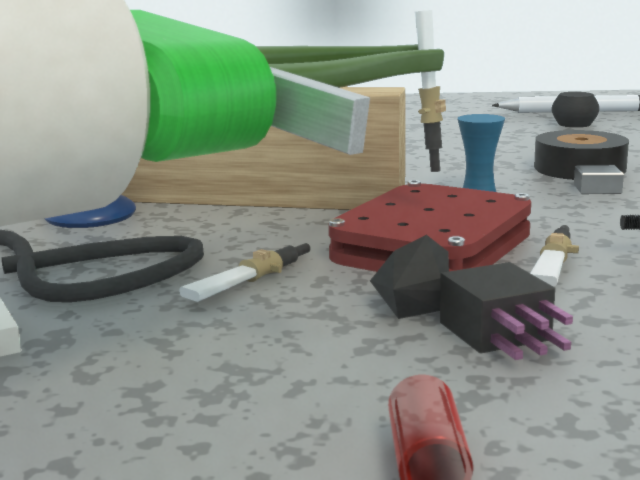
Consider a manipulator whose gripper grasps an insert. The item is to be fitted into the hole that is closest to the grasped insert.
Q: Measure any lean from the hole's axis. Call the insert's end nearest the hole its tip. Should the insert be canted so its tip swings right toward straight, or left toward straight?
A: Left

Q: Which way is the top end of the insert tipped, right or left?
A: It's tipped left.

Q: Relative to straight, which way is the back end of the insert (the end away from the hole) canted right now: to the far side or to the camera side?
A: Far side

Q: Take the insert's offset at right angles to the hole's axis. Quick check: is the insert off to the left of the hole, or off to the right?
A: It's off to the right.

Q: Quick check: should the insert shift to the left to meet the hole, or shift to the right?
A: It should shift to the left.
